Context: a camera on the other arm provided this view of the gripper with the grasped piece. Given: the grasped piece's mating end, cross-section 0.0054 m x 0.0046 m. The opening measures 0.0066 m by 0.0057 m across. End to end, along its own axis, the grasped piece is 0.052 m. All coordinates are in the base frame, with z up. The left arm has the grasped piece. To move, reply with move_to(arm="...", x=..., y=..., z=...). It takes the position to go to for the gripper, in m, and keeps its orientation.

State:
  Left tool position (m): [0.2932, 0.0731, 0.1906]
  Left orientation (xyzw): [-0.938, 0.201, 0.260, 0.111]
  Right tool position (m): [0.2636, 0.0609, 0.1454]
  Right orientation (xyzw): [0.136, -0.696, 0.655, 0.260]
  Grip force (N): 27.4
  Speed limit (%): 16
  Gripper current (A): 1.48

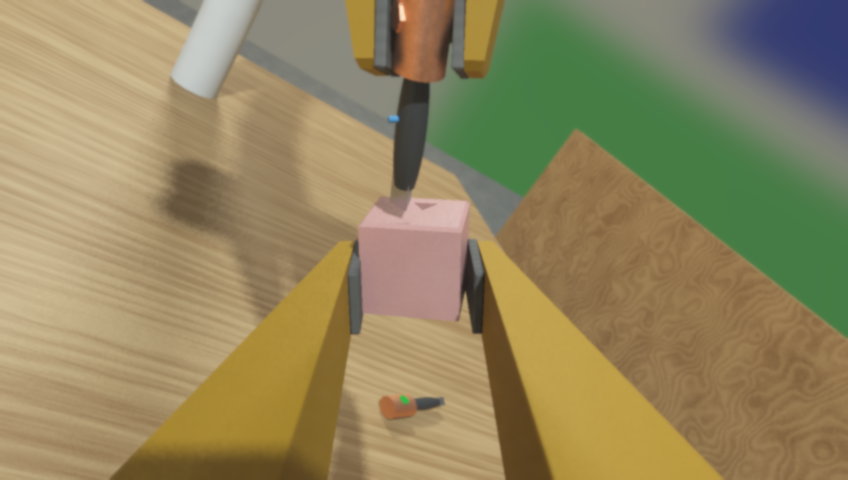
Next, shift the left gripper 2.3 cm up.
move_to(arm="left", x=0.2932, y=0.0731, z=0.2136)
